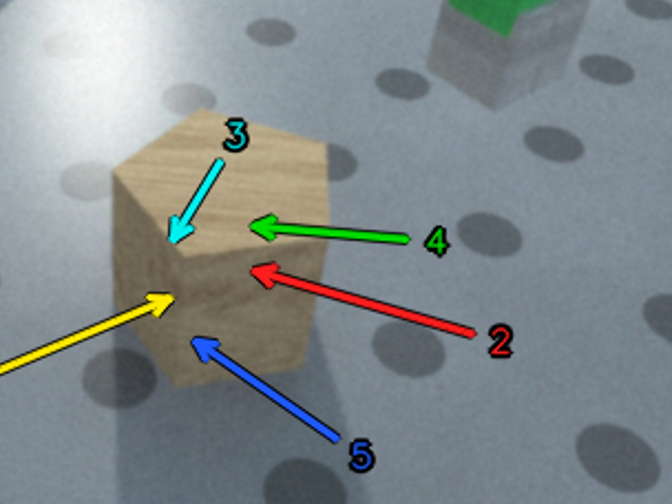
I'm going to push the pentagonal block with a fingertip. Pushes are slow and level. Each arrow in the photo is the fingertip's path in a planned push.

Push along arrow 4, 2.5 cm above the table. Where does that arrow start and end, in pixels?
From (405, 239) to (254, 226)

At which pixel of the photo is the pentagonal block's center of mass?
(222, 249)

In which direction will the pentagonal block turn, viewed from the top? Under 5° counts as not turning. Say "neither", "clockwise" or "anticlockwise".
neither
